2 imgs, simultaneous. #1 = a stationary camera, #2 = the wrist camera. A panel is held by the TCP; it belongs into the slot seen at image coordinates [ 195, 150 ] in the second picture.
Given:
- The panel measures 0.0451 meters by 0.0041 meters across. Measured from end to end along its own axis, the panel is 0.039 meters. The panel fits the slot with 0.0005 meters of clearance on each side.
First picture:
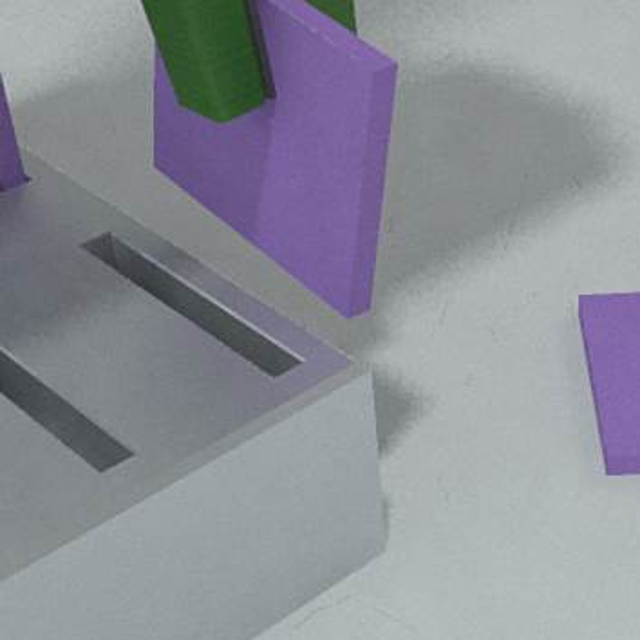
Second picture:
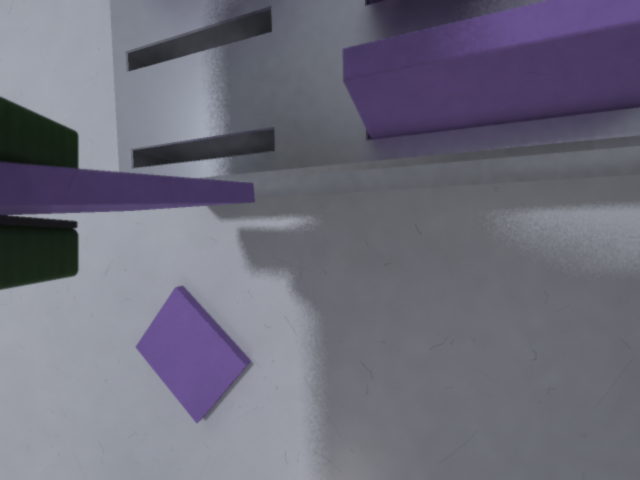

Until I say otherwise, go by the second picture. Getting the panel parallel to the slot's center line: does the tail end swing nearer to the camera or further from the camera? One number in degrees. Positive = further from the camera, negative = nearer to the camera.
-6
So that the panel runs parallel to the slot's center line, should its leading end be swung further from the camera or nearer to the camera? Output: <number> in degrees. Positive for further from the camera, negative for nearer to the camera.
+6
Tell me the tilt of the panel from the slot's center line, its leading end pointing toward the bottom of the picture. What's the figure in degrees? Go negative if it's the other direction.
-7
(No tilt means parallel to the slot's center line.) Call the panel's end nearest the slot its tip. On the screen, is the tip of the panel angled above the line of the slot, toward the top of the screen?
Yes
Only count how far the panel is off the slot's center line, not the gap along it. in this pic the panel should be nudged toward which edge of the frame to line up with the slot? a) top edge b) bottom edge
a
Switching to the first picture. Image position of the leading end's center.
(258, 236)
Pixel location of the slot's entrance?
(187, 300)
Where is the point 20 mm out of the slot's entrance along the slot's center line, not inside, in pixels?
(166, 178)
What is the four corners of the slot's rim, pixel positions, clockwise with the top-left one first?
(81, 245), (110, 232), (303, 360), (273, 376)
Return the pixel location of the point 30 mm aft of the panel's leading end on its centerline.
(267, 52)
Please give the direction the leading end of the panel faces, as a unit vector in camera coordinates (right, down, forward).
[-0.18, 0.74, 0.65]
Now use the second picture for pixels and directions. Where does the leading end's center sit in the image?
(183, 199)
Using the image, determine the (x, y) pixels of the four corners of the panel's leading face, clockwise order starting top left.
(128, 196), (254, 182), (255, 202), (130, 211)
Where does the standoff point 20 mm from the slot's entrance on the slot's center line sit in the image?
(120, 122)
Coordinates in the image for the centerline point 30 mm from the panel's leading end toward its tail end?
(16, 198)
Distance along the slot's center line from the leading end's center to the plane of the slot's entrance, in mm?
5 mm
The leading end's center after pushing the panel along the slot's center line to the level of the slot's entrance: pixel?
(197, 200)
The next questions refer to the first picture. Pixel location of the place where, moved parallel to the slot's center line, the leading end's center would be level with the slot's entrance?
(261, 264)
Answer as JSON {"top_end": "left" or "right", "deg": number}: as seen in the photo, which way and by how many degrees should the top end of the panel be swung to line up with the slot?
{"top_end": "left", "deg": 8}
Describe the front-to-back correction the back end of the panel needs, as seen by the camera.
Leaning away from the camera
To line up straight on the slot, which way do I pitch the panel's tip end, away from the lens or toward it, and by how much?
Toward the lens, 4°
